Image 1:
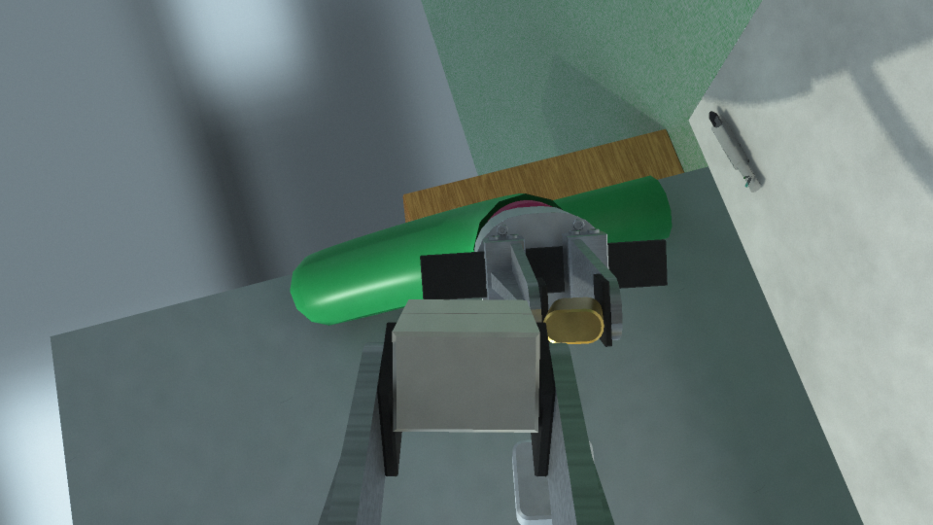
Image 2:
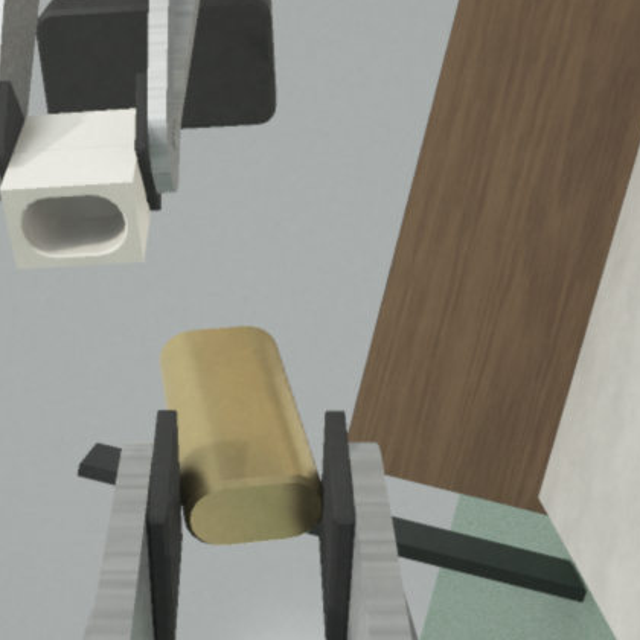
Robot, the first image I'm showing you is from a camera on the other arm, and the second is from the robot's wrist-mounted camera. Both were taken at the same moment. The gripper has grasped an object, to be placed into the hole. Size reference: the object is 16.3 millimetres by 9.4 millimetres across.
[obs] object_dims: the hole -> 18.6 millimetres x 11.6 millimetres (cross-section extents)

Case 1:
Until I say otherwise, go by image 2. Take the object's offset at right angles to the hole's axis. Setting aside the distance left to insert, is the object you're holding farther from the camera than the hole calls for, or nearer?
Nearer
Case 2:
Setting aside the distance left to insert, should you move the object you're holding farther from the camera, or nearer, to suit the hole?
Farther
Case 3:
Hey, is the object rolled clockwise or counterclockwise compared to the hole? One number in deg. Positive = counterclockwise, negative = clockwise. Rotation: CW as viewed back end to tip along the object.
-4.1
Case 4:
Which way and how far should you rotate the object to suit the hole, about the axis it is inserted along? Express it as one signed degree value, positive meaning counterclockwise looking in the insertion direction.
+4.1°
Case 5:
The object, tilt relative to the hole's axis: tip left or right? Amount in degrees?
7.7° left
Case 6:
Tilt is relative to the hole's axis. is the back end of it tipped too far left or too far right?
right
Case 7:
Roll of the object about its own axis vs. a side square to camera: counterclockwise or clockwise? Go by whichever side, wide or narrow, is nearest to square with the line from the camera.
clockwise
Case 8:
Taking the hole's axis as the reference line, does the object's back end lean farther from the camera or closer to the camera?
closer
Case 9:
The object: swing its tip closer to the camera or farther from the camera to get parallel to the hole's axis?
closer
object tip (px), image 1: (572, 327)
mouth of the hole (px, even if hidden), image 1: (467, 340)
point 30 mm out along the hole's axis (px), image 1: (468, 312)
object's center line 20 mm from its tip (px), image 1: (574, 317)
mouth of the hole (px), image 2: (73, 226)
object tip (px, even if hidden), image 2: (218, 355)
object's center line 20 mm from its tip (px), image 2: (238, 440)
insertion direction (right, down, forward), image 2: [0.01, -0.57, 0.82]
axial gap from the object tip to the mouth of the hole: 0.0516 m
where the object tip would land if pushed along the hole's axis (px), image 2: (225, 177)
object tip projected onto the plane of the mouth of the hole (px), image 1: (606, 379)
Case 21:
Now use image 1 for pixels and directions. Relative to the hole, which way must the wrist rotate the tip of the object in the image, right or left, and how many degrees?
Right, 8.9 degrees
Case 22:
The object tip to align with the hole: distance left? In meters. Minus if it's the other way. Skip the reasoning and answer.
0.0277
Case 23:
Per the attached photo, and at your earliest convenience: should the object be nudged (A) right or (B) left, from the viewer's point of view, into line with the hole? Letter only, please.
B
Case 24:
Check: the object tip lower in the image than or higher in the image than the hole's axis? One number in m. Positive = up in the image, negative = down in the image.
-0.0079
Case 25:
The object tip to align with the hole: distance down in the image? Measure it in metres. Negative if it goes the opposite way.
-0.0079
